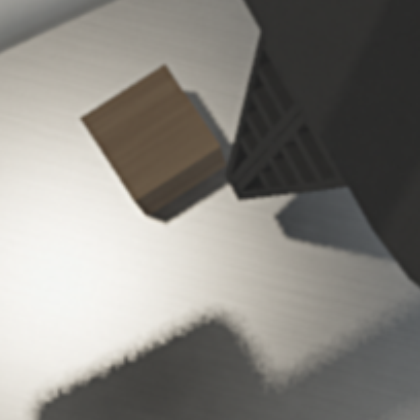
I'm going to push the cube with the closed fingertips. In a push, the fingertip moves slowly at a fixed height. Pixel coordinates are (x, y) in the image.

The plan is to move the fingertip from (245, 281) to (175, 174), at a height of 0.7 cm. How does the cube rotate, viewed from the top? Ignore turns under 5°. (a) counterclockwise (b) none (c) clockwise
b
